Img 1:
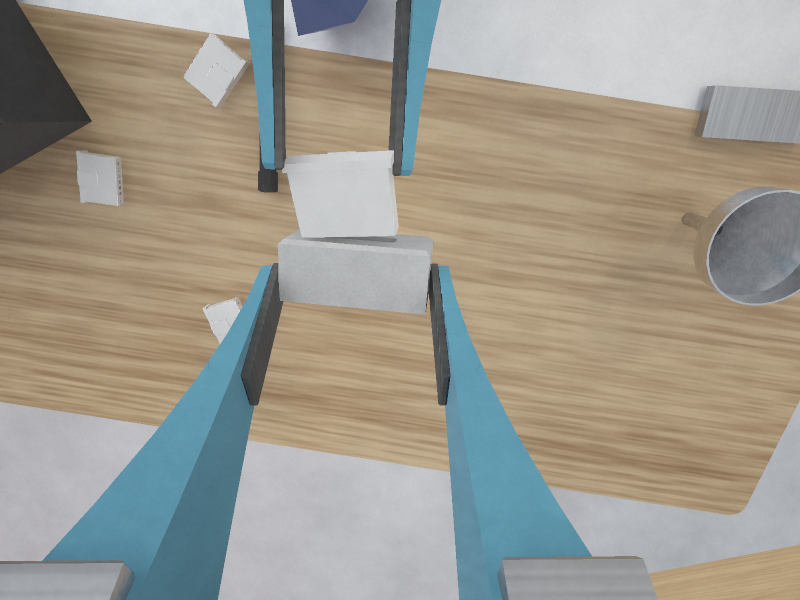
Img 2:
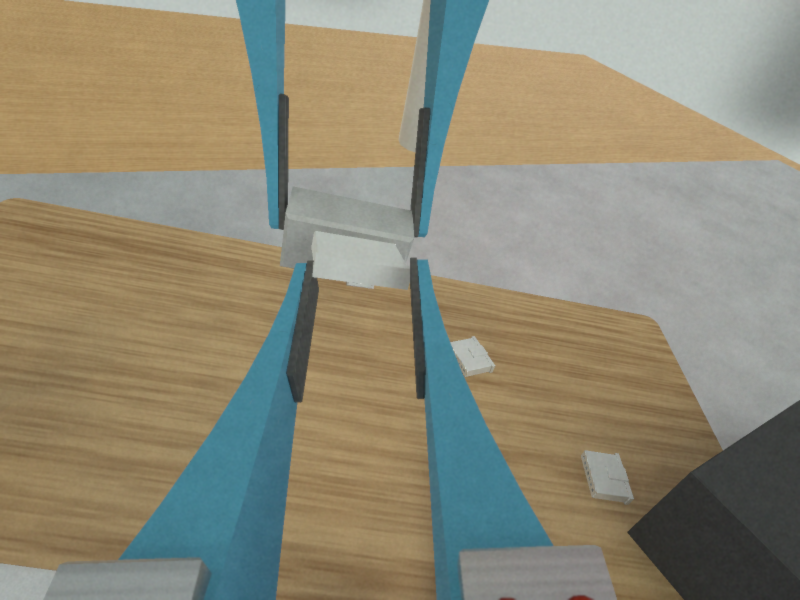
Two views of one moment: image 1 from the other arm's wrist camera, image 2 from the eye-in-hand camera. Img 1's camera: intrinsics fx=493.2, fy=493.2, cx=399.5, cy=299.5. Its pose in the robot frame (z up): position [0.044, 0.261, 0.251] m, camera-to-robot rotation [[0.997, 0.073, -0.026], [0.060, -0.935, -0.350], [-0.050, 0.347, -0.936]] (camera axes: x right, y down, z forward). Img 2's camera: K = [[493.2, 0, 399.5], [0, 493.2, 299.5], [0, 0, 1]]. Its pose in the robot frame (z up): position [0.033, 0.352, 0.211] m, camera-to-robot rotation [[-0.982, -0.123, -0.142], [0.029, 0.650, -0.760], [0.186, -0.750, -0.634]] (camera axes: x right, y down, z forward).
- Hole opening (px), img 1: (350, 236)
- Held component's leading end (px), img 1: (350, 232)
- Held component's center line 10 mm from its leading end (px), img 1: (343, 195)
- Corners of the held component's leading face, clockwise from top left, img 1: (307, 228), (399, 226), (395, 236), (301, 238)
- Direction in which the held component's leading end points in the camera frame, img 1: [0.09, 0.82, 0.56]
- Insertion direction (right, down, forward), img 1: [-0.06, 0.95, 0.32]
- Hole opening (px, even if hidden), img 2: (354, 256)
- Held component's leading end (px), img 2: (354, 246)
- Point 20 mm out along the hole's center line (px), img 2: (350, 301)
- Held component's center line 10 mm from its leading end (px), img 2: (358, 259)
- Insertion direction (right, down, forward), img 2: [-0.02, -0.67, 0.74]
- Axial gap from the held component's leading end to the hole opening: 2.2 mm
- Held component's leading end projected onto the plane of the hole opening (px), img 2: (354, 241)
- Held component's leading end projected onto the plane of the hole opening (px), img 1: (350, 241)
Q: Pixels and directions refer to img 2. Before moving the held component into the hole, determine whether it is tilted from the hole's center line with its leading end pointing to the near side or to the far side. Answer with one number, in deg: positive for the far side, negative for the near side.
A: +15
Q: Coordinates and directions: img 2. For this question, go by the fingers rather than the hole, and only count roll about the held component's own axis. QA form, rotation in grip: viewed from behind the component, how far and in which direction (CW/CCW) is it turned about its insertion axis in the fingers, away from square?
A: 16° CW
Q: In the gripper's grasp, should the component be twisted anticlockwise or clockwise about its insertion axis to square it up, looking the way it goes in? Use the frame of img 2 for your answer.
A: Anticlockwise
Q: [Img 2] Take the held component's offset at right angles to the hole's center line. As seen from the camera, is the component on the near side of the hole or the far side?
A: near
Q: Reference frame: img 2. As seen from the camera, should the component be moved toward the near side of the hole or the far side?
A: far
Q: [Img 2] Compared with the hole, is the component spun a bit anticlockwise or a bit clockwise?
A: clockwise
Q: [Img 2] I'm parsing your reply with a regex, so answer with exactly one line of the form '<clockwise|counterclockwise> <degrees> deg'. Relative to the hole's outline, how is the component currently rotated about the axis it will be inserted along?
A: clockwise 2 deg
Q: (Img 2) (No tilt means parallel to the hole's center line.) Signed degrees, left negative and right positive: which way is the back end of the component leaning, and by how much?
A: +9°
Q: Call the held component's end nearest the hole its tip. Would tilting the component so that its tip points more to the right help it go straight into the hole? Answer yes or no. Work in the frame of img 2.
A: yes
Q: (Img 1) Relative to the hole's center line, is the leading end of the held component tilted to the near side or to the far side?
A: Far side
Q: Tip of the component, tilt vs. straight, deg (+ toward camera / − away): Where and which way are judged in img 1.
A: -15°
